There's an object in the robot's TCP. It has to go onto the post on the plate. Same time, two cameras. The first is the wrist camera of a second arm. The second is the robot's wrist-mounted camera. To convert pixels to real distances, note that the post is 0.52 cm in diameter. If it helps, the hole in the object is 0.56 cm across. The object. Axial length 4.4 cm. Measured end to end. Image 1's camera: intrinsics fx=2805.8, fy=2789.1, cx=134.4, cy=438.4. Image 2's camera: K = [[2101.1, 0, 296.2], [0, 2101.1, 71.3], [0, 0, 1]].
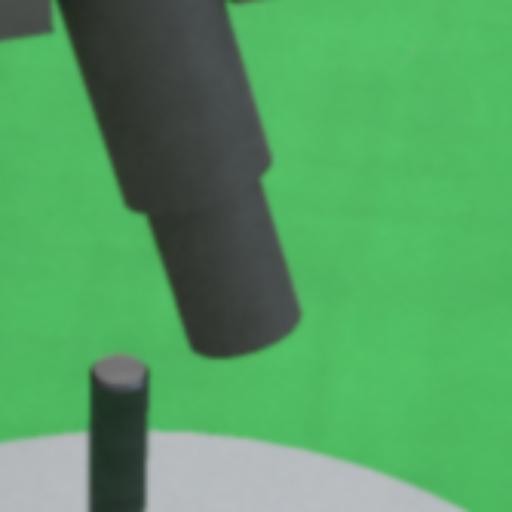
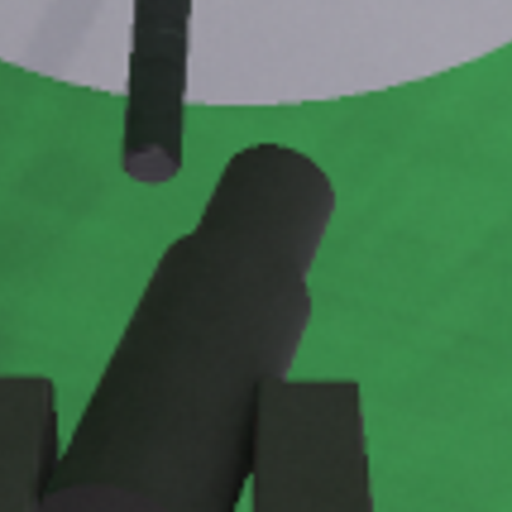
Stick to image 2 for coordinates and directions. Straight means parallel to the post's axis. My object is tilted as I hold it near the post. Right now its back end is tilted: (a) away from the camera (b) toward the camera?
b
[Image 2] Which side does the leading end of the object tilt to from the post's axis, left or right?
Right
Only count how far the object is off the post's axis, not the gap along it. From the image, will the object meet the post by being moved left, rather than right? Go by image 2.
Yes
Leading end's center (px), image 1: (246, 331)
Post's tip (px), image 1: (119, 369)
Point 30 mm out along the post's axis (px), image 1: (126, 57)
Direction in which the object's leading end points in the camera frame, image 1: [0.29, 0.85, 0.43]
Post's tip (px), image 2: (150, 168)
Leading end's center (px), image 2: (278, 190)
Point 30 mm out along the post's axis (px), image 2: (128, 475)
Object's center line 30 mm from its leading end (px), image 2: (176, 422)
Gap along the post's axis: 1.9 mm
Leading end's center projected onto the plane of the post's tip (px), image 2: (279, 173)
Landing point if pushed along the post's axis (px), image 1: (245, 349)
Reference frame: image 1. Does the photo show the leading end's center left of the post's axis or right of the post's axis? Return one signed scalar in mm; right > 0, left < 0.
10.5
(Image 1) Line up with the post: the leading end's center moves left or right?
Left
